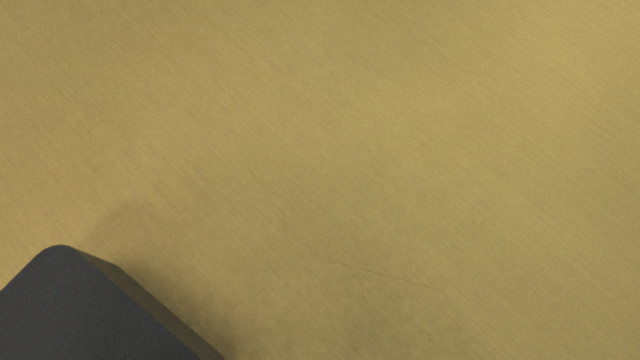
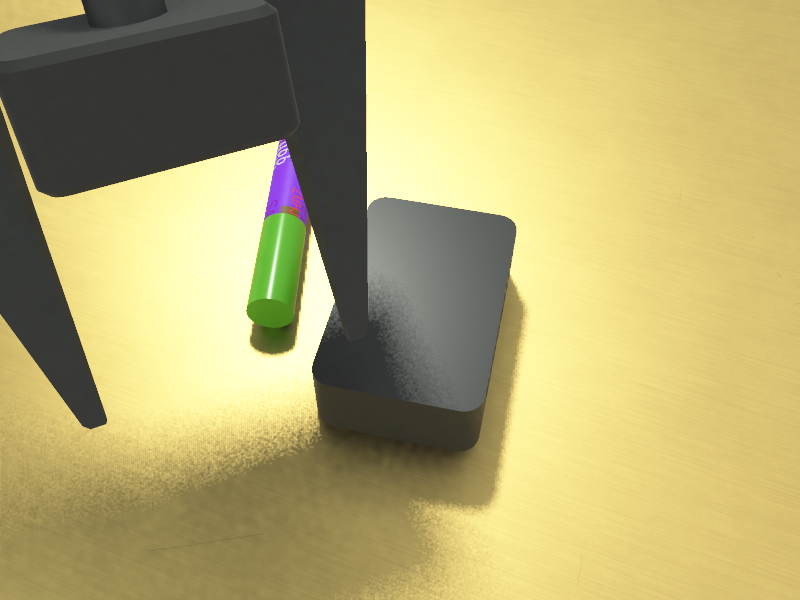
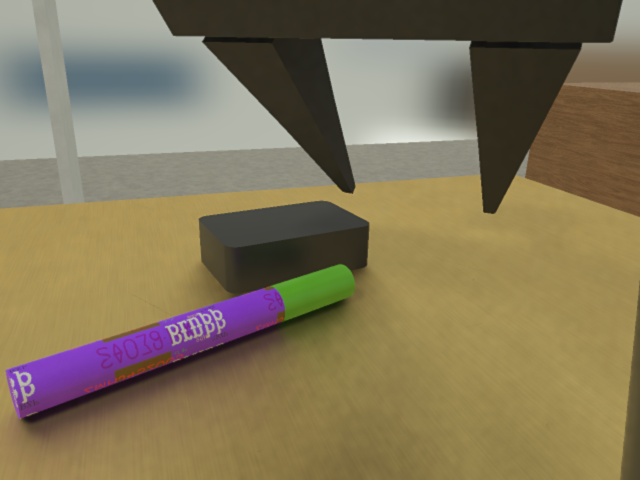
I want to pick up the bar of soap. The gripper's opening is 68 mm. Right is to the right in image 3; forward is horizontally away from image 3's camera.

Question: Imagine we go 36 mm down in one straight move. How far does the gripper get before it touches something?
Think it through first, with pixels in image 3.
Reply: Path of the gripper's tip: (416, 199) to (410, 263)
Height above the table: 40 mm to 5 mm
After 16 mm, a finger hits the bar of soap at (351, 221).
Answer: About 16 mm
